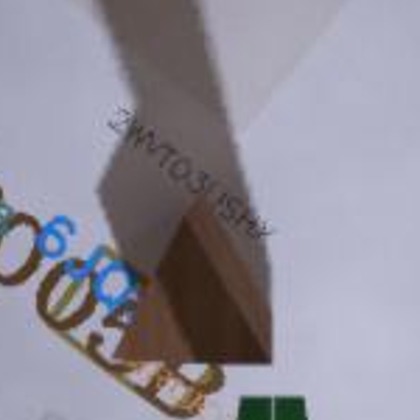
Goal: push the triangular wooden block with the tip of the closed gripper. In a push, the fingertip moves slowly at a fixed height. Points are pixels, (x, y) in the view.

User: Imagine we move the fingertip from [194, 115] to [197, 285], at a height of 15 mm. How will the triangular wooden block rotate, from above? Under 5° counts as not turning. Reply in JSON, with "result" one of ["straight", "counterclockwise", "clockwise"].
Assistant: {"result": "straight"}
